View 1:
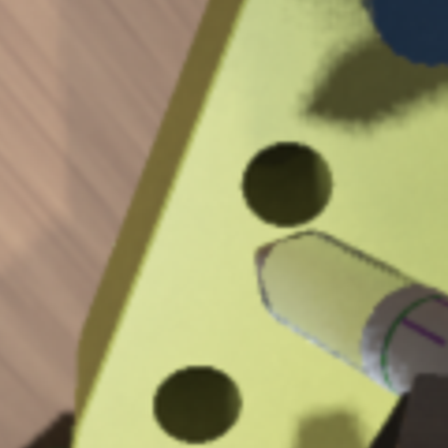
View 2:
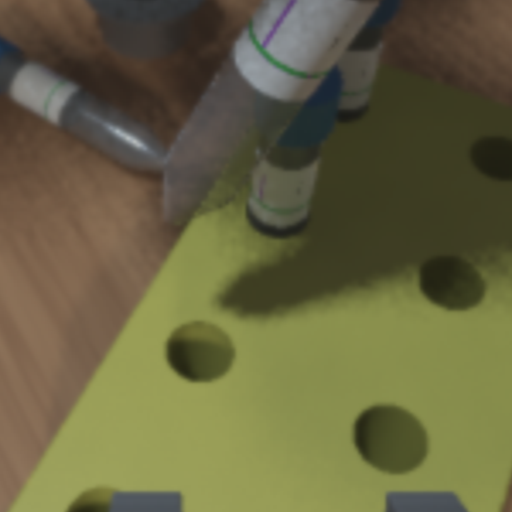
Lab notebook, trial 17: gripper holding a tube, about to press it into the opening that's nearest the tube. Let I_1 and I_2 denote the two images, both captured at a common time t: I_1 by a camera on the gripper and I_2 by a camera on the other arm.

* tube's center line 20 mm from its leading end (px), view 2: x=223, y=142
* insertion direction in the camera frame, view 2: [0.01, 0.62, 0.78]
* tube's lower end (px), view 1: x=264, y=255
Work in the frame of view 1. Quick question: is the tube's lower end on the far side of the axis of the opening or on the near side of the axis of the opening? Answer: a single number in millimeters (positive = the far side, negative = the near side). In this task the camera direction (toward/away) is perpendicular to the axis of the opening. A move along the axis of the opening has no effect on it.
-4
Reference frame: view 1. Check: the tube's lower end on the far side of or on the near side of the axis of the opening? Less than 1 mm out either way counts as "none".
near side
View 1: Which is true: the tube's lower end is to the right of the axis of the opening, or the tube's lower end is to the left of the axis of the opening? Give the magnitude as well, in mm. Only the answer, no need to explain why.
left, 6 mm
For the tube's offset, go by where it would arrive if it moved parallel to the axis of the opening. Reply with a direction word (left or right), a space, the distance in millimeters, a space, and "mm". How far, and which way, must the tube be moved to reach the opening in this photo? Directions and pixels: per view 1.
right 6 mm
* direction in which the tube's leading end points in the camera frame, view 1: [-0.61, -0.28, 0.74]
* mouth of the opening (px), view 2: x=200, y=351
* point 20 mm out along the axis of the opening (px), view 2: x=205, y=296
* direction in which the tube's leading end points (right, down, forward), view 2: [-0.37, 0.59, 0.72]
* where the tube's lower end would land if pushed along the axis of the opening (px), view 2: x=167, y=335
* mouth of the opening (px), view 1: x=287, y=185
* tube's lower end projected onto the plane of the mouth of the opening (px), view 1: x=243, y=168
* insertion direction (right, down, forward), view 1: [-0.27, -0.38, 0.89]
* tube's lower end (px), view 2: x=172, y=217
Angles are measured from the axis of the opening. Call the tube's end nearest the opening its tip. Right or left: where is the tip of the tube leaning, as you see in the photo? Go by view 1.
left
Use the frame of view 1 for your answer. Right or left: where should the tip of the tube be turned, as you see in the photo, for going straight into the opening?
right
